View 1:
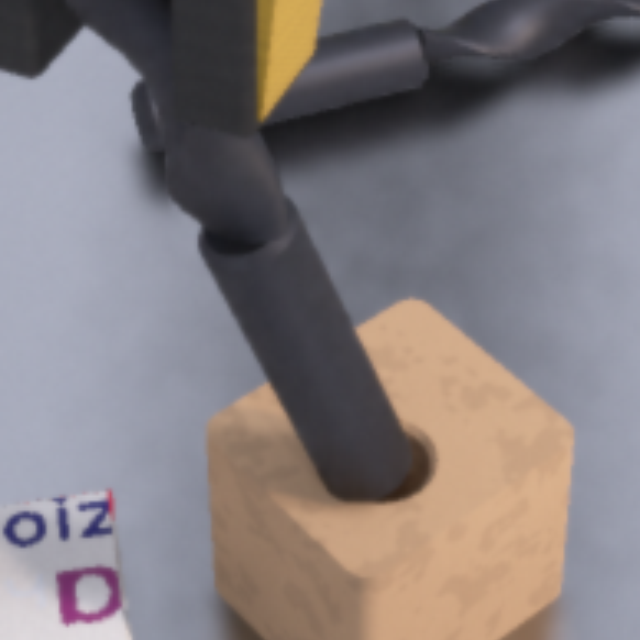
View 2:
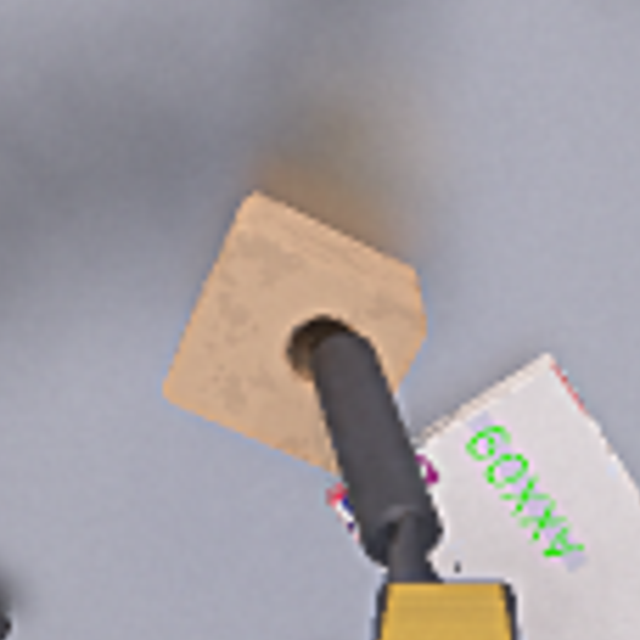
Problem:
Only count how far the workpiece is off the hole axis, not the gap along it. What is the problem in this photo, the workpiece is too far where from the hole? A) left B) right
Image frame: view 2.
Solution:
B
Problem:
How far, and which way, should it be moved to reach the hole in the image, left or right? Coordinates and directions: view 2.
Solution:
2.7 mm left
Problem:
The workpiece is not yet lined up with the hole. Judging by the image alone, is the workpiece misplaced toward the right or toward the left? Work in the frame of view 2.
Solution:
Toward the right
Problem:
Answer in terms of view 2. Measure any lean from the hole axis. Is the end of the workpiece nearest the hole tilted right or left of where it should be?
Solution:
left
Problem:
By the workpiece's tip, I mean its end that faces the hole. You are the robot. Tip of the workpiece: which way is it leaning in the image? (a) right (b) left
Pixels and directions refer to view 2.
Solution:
b
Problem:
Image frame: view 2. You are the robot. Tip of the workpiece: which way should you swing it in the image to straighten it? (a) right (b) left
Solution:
a
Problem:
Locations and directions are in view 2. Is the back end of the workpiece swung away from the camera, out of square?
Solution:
Yes
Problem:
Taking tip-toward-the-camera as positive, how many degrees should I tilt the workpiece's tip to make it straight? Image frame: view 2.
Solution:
-13.9 degrees
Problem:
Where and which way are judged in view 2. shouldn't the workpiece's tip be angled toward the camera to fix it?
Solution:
no
